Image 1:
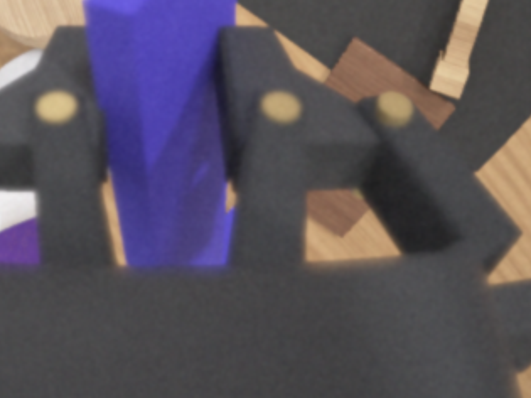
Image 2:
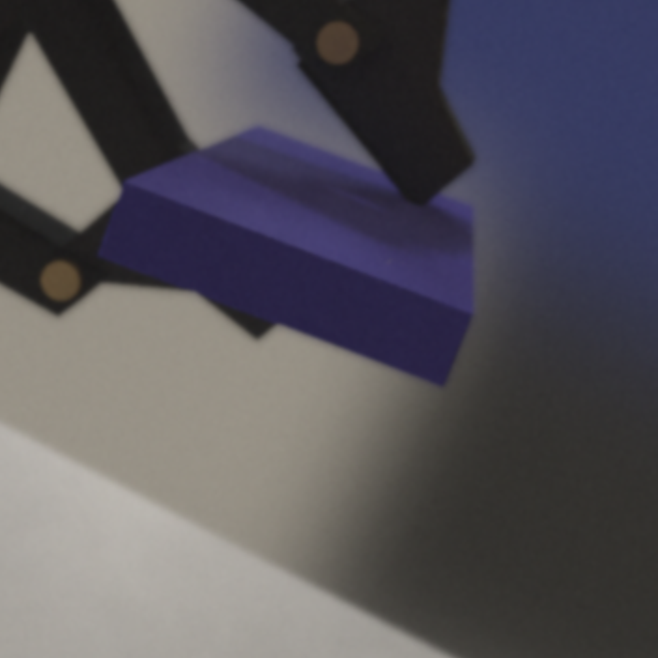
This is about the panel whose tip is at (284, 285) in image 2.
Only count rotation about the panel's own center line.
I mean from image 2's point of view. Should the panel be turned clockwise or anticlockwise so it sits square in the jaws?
Clockwise
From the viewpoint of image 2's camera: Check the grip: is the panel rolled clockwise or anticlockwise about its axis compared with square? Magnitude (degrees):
Anticlockwise, 30°
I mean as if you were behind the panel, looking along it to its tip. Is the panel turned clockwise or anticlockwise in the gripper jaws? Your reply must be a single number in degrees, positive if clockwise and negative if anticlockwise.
30
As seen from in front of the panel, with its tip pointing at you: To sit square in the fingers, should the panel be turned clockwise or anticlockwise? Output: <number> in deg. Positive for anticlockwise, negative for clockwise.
-30
